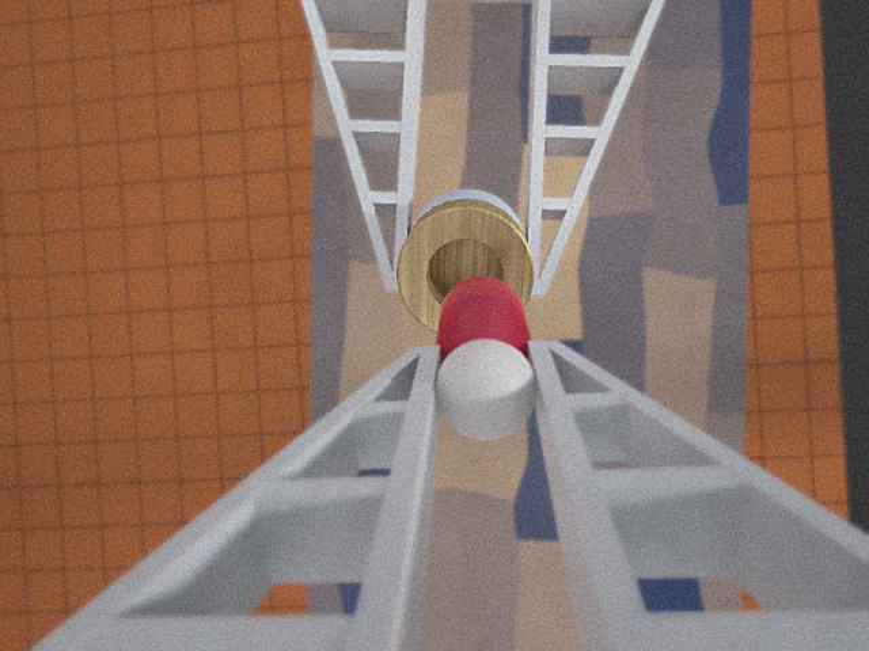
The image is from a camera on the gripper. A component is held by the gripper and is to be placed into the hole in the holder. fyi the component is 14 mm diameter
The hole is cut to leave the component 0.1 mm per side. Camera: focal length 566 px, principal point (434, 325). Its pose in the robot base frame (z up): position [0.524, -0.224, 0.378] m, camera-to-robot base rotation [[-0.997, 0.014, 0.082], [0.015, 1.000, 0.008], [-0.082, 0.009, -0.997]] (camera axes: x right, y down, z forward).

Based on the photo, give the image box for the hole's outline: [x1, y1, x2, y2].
[426, 238, 503, 312]
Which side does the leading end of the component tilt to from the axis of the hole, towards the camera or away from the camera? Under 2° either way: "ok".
ok
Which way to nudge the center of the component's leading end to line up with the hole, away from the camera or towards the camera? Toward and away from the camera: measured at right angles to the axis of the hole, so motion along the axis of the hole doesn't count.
Towards
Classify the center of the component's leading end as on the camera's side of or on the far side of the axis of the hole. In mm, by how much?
Far side, 3.5 mm
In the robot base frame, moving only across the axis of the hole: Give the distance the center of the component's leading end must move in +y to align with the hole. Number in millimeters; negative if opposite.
-3.3
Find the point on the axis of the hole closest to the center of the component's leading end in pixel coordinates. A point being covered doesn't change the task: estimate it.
(463, 295)
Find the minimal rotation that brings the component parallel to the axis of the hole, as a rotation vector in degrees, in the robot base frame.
[0, 1, 0]
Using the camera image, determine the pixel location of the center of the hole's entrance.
(464, 276)
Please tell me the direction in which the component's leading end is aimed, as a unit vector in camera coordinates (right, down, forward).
[0.06, -0.37, 0.93]
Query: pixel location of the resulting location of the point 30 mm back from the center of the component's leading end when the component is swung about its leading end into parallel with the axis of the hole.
(483, 404)
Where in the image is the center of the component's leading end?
(481, 315)
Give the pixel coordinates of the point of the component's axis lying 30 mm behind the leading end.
(486, 406)
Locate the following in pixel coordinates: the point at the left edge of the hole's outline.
(426, 275)
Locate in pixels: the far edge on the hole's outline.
(464, 312)
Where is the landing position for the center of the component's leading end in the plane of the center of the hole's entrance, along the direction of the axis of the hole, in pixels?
(481, 294)
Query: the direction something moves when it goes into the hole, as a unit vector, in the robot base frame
[0.00, -0.36, -0.93]
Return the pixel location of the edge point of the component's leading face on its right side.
(520, 316)
